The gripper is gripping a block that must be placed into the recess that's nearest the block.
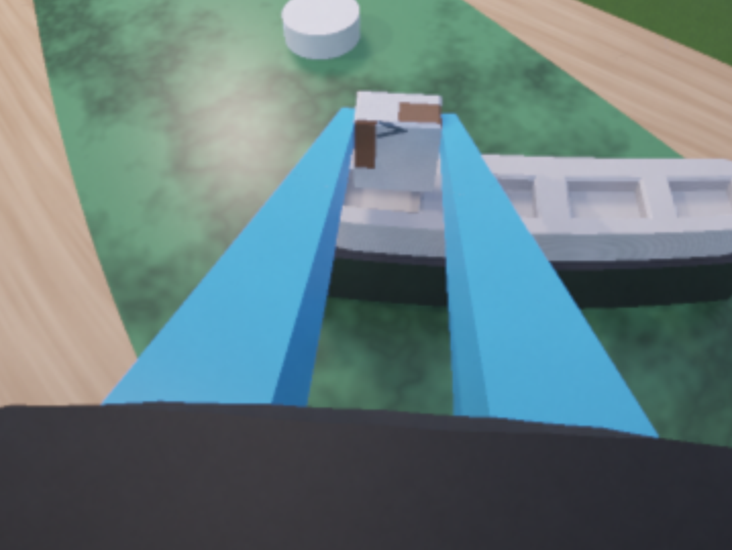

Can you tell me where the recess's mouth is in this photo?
[379, 187]
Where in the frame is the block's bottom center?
[394, 175]
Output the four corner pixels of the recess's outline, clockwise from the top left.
[343, 166], [422, 172], [419, 210], [335, 203]
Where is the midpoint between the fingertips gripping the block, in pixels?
[398, 117]
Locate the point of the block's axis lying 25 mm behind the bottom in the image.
[398, 112]
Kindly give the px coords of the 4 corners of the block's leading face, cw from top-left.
[360, 159], [430, 163], [430, 191], [357, 187]
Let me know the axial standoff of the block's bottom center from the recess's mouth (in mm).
5.7 mm
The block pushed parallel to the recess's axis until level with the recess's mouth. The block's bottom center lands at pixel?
[394, 187]
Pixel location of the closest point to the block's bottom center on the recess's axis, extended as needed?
[379, 175]
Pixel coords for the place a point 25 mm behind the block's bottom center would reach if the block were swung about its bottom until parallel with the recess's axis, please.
[395, 115]
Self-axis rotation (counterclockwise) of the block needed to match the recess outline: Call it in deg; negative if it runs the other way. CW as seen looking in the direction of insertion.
-2.8
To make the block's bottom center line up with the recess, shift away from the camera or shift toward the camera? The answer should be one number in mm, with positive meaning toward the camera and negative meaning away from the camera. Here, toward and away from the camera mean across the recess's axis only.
0.1
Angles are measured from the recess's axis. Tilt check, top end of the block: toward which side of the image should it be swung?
Left
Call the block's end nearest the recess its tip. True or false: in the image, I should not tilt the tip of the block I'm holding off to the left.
True
